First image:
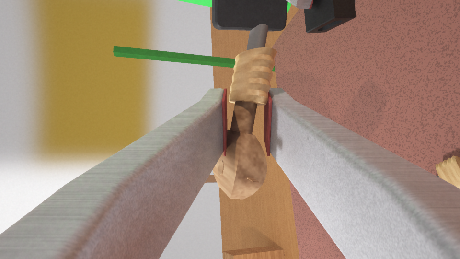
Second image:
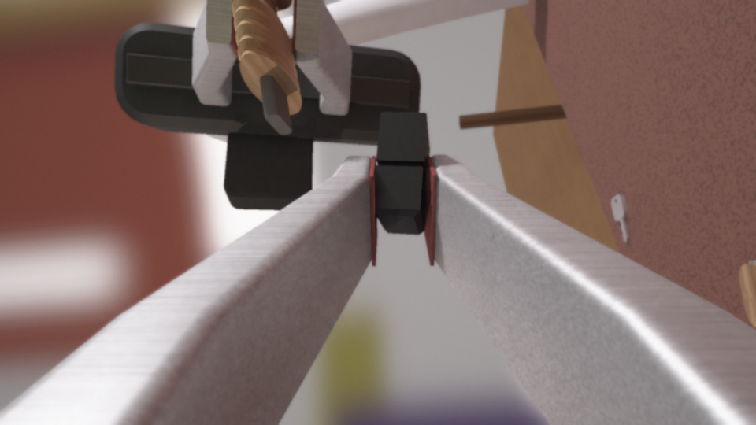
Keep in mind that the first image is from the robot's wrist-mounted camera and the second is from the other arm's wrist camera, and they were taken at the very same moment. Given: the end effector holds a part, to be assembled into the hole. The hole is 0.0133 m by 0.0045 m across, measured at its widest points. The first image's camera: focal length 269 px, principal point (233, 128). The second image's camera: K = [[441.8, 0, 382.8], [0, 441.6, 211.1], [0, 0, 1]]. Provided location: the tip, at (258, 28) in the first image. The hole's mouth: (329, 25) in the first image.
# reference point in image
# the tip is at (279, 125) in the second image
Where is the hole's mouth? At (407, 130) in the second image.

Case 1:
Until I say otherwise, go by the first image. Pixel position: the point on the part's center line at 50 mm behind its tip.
(236, 154)
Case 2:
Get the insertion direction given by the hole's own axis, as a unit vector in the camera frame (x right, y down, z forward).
[-0.11, -0.99, -0.07]
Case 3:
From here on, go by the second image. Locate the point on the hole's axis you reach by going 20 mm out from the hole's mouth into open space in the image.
(413, 59)
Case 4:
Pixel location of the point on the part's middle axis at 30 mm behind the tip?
(264, 26)
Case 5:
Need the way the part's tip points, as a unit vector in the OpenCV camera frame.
[0.20, 0.95, -0.25]
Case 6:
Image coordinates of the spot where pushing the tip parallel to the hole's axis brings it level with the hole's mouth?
(278, 128)
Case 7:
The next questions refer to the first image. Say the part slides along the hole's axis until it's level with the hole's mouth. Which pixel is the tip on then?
(258, 26)
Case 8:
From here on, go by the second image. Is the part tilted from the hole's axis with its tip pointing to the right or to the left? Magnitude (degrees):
Right, 16 deg
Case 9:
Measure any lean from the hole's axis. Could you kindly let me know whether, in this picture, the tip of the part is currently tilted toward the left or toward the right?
The tip is tilted toward the right.
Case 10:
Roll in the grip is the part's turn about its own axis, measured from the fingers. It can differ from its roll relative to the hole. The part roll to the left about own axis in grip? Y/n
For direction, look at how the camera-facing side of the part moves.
Yes
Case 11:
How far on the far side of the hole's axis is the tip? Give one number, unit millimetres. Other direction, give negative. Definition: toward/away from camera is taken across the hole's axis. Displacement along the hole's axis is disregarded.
+8.9
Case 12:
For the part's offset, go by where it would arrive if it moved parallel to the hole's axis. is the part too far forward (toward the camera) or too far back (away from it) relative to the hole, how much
too far back, 8.9 mm
